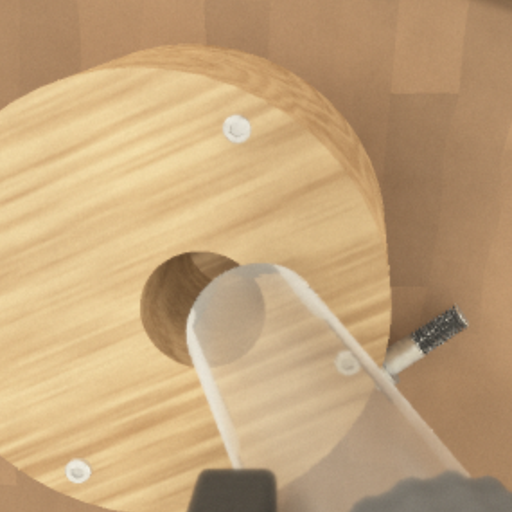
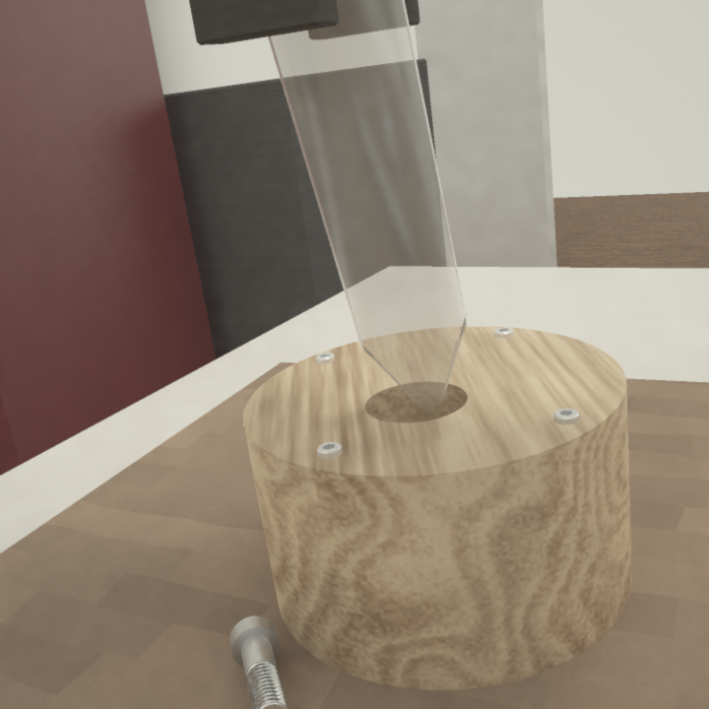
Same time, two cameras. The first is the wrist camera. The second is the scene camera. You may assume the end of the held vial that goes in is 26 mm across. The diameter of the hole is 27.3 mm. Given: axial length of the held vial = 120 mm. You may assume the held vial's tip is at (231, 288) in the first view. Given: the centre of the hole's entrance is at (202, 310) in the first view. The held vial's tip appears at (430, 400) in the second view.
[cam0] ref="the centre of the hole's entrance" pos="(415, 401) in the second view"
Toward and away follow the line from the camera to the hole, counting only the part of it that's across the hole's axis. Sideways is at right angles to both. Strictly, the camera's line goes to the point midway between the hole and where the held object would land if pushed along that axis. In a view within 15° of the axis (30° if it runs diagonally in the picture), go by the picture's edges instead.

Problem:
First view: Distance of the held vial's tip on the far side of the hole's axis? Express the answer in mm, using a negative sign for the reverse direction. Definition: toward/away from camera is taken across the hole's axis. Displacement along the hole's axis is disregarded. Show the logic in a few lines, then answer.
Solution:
The first view: tip at (231, 288), hole at (202, 310)
The second view: tip at (430, 400), hole at (415, 401)
Let g be the gap along the axis, d the offset away from the first view's camera, and s the offset to the right in the first view
s ≈ 3.8 mm
In the first view it looks -6.7 mm out along the axis: 0.4 g + 0.92 d - 0.02 s = -6.7
In the second view it looks -0.2 mm out along the axis: 0.92 g + 0.27 d - 0.28 s = -0.2
Solving: g = 3.5 mm, d = -8.7 mm
=> -8.7

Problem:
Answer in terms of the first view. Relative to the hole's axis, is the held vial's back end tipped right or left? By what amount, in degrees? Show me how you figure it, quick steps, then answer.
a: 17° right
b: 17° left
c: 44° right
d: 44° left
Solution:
Tip at (231, 288)
50 mm back along its center line: (291, 388)
If it were straight, that would be at (187, 396)
The difference has a component of 91.9 px right
At about 6.22 px/mm, that's 91.9 / 6.22 = 14.8 mm
Its back end leans asin(14.8 / 50) = 17° that way, so its tip points left
=> a

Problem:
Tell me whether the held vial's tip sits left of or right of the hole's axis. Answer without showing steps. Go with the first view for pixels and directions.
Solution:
right
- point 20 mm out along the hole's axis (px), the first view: (185, 348)
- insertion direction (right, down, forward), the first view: [-0.01, -0.27, 0.96]
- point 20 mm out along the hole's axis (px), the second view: (407, 329)
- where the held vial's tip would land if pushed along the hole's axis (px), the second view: (431, 412)
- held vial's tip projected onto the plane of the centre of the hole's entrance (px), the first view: (234, 283)
